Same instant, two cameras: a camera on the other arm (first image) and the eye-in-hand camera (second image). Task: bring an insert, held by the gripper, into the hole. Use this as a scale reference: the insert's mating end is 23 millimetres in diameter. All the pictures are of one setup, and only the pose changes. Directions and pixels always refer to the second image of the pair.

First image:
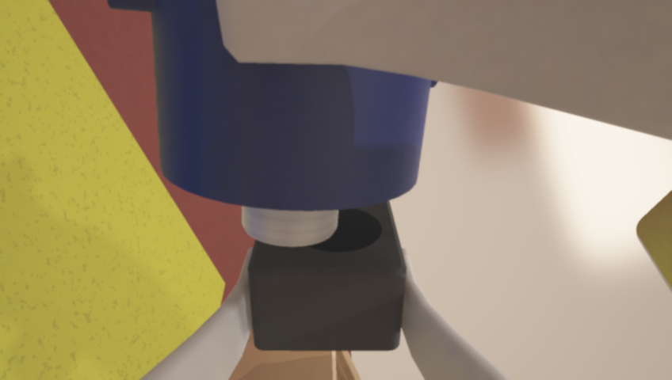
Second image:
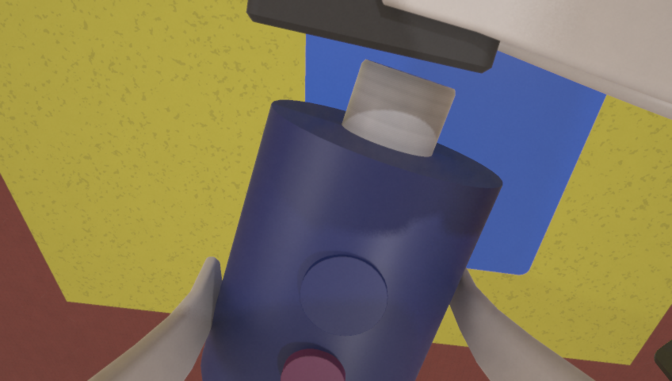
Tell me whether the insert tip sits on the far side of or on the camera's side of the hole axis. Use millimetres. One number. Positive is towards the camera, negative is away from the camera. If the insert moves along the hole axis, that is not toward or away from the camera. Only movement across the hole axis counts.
-12.0
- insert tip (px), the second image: [410, 74]
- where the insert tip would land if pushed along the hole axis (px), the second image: [415, 52]
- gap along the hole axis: 4.9 mm

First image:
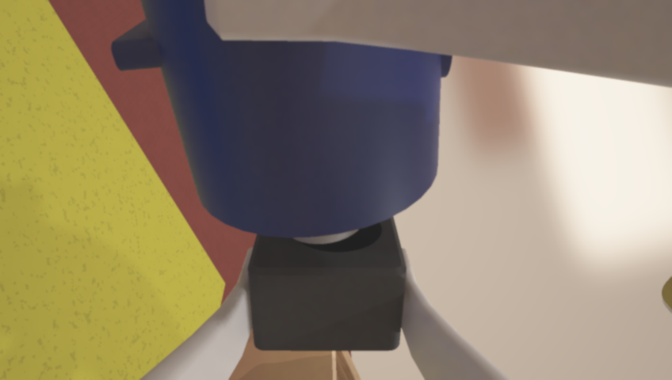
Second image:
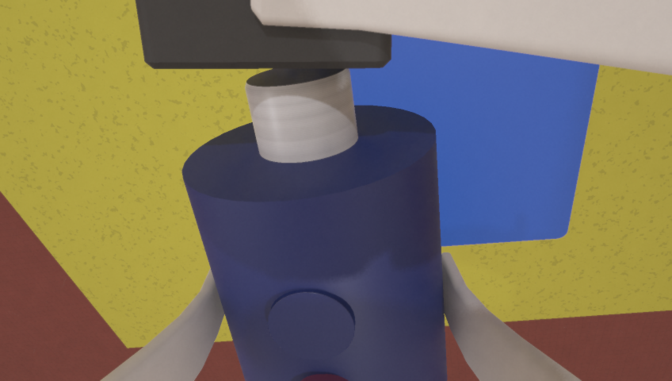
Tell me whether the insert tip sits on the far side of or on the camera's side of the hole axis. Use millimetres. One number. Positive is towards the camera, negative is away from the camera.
-3.4
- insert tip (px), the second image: [296, 73]
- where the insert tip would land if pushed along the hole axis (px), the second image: [296, 59]
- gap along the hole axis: 2.8 mm

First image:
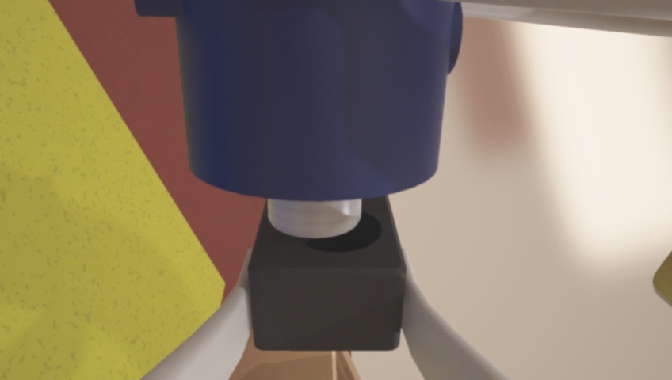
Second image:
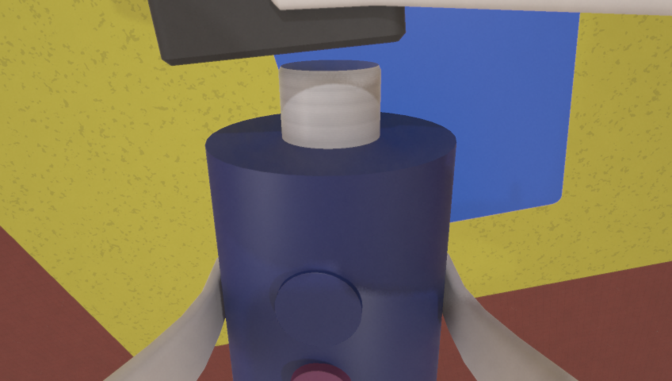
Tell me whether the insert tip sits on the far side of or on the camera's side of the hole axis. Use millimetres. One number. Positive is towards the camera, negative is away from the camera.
-5.3
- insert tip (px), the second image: [329, 64]
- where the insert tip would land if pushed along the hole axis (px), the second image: [327, 41]
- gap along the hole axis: 5.1 mm

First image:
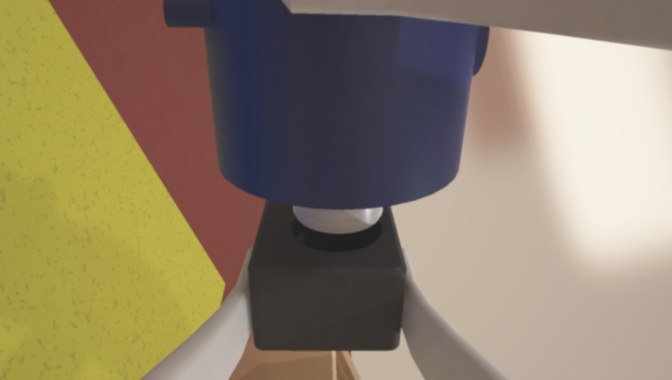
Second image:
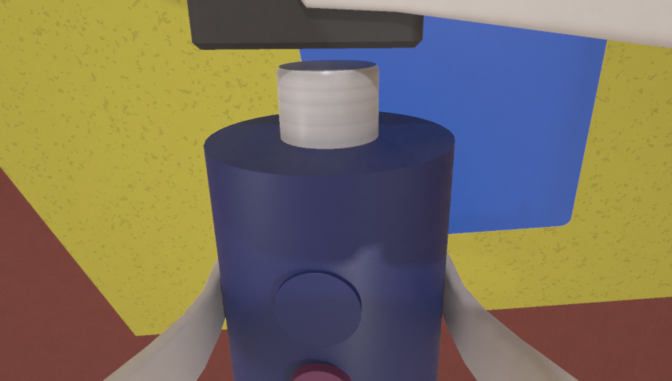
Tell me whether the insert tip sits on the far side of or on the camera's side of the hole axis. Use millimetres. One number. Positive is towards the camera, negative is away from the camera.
0.2
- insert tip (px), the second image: [327, 64]
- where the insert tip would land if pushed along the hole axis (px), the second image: [327, 43]
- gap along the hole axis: 4.6 mm

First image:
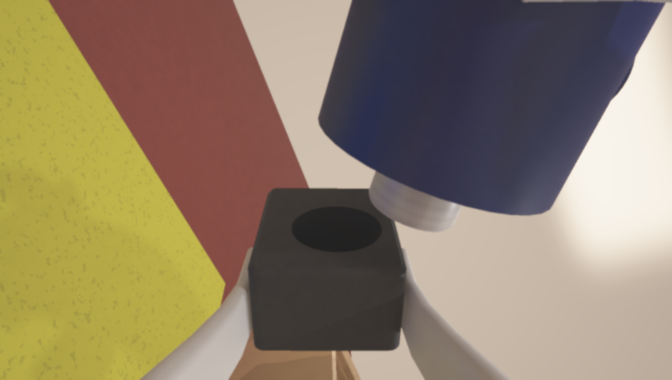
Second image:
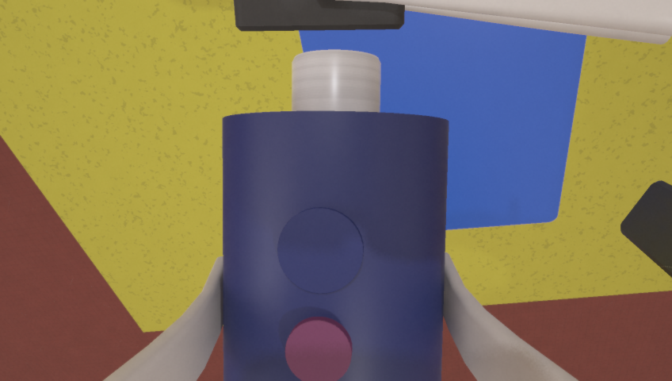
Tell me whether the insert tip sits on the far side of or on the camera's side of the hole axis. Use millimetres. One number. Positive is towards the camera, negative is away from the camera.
18.7
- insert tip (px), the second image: [336, 59]
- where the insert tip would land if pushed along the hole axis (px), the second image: [336, 30]
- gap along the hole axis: 7.1 mm

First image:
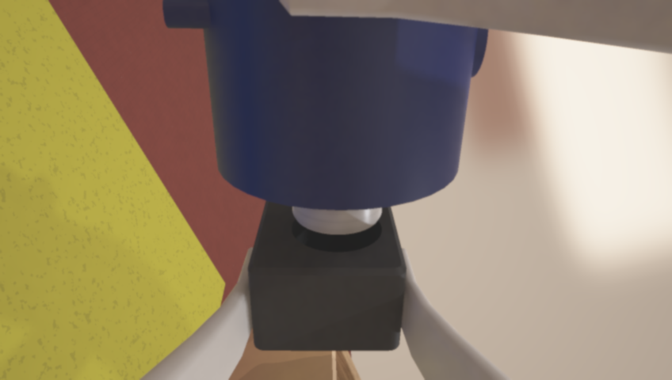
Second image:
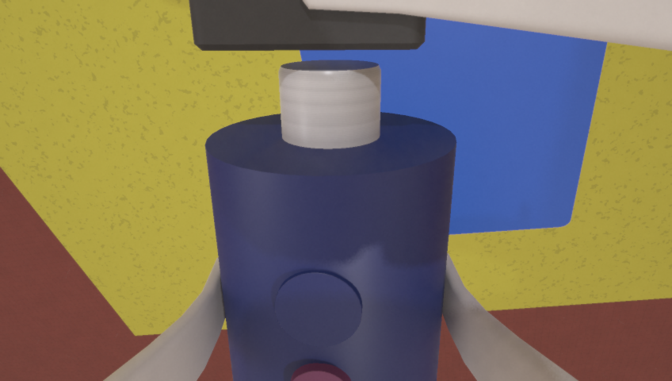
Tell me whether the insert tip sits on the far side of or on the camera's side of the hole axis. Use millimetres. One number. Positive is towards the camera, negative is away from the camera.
0.0
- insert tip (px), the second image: [329, 64]
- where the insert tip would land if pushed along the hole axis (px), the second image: [329, 44]
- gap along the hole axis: 4.4 mm
